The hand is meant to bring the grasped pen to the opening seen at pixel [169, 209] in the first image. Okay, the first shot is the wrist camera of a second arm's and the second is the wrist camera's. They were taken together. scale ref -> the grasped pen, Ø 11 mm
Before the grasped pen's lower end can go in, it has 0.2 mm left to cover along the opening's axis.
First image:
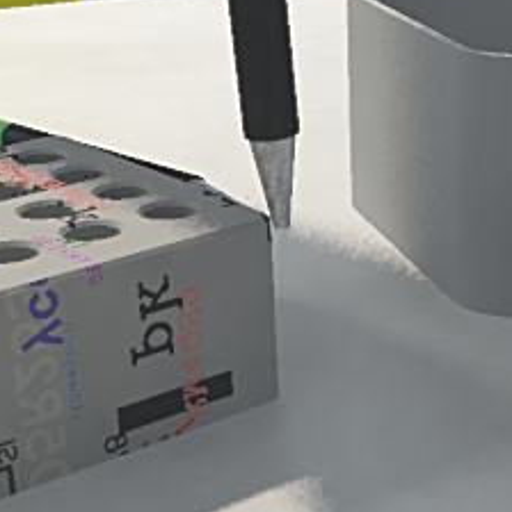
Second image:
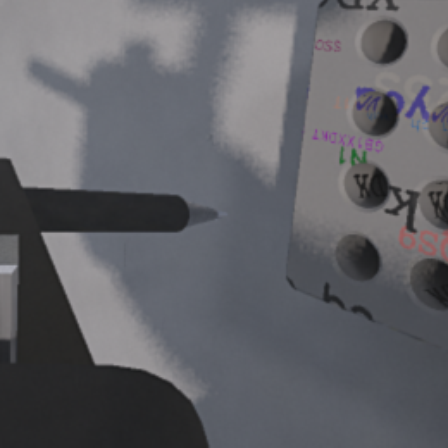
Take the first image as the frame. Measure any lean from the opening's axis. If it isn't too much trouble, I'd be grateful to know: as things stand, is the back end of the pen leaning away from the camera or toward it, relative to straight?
Toward
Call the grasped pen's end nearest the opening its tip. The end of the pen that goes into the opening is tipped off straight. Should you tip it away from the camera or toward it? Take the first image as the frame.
toward
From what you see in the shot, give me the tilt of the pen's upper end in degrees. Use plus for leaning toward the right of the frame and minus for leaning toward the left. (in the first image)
-3°
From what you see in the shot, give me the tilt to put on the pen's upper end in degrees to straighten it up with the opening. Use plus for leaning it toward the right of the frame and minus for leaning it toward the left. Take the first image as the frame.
3°
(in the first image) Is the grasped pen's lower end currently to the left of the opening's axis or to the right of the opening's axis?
right
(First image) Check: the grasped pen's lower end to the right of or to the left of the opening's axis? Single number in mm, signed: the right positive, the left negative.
23.6
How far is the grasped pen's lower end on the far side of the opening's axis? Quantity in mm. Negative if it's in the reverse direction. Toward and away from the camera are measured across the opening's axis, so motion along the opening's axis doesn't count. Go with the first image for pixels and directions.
-35.0
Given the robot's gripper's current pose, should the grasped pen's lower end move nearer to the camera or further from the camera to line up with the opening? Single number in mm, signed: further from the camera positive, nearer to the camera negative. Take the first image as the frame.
35.0
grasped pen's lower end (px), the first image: x=284, y=256
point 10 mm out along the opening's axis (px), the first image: x=165, y=165
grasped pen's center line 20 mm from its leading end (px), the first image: x=274, y=160
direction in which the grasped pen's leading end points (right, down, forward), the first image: [0.10, 0.88, 0.46]
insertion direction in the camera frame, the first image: [0.04, 0.90, 0.43]
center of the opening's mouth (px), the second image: x=355, y=257
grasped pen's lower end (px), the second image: x=226, y=214
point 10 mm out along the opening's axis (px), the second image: x=336, y=261
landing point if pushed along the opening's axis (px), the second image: x=226, y=214
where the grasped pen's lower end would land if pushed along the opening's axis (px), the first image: x=285, y=256
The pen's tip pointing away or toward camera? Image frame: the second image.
away
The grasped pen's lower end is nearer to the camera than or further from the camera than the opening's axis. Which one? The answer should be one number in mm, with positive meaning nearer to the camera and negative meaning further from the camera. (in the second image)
-39.0
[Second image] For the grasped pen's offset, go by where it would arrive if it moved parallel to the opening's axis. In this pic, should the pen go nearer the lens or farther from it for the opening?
Nearer
